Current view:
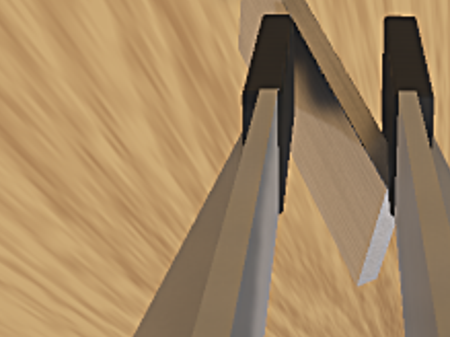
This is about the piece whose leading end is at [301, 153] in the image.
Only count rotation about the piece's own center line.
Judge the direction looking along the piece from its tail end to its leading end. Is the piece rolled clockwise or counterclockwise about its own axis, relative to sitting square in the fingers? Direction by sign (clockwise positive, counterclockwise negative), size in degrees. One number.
-27

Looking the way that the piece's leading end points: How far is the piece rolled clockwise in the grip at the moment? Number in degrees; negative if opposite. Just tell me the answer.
-27

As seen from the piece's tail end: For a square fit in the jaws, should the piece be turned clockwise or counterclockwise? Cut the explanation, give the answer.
clockwise
